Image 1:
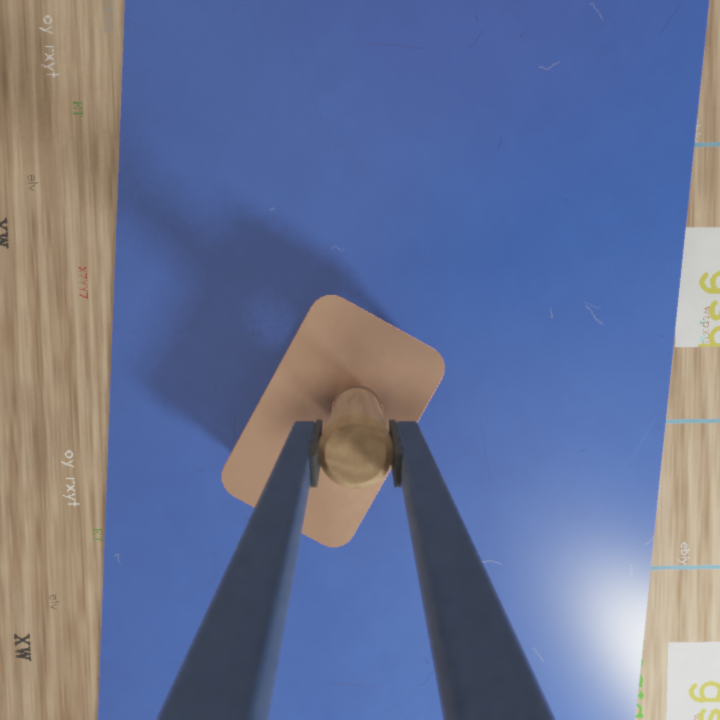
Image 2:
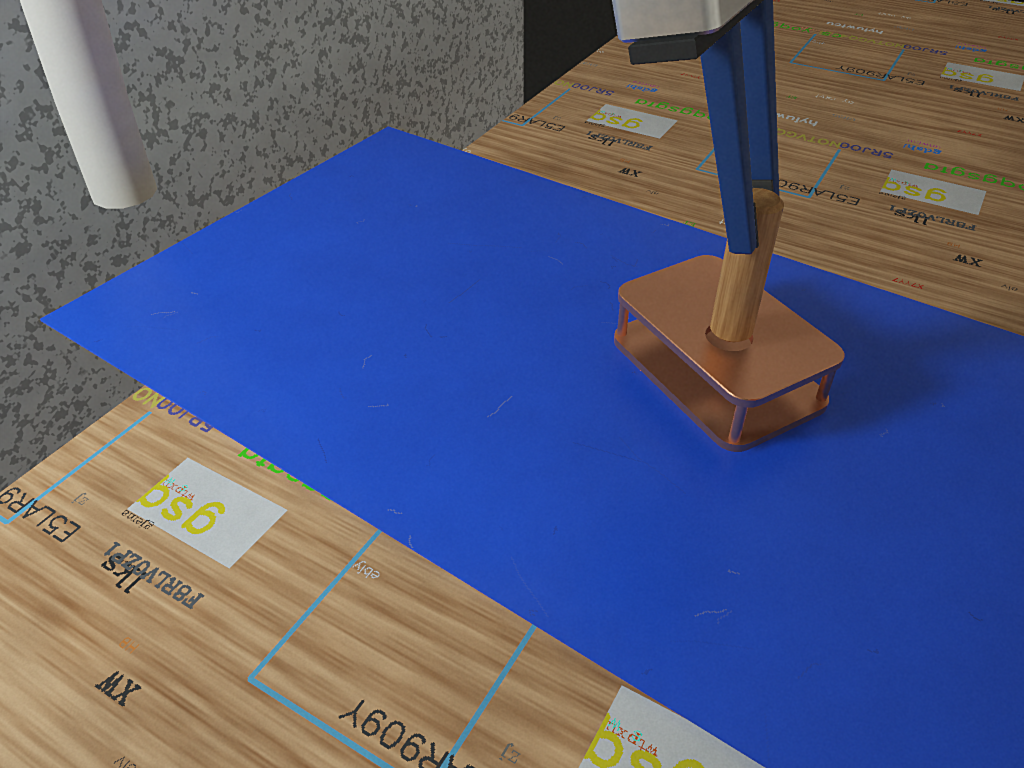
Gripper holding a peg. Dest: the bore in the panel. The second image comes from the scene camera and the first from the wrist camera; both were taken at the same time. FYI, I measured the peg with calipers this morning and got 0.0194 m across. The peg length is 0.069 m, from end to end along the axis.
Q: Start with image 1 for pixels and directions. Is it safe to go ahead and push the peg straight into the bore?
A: Yes. It's lined up and straight, so push it straight in.

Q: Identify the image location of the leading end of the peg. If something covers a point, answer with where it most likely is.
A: (356, 410)

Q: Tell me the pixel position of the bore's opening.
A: (357, 410)

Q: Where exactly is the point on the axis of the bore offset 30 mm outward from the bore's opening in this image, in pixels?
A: (357, 423)

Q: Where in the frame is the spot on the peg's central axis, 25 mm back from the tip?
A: (356, 421)

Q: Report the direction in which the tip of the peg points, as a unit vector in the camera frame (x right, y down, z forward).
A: [0.01, -0.05, 1.00]

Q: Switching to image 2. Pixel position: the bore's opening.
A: (729, 335)

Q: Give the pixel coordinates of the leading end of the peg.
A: (730, 331)

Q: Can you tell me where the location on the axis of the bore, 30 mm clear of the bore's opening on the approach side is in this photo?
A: (740, 282)

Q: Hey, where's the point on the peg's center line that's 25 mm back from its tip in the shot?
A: (740, 286)

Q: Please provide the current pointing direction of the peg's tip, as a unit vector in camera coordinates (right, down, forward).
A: [0.01, 0.74, 0.67]

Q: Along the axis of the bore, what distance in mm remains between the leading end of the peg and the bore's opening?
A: 2.5 mm

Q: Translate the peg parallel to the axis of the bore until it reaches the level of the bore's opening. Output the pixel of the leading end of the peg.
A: (730, 335)

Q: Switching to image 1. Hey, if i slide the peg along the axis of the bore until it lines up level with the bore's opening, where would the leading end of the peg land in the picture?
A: (356, 409)
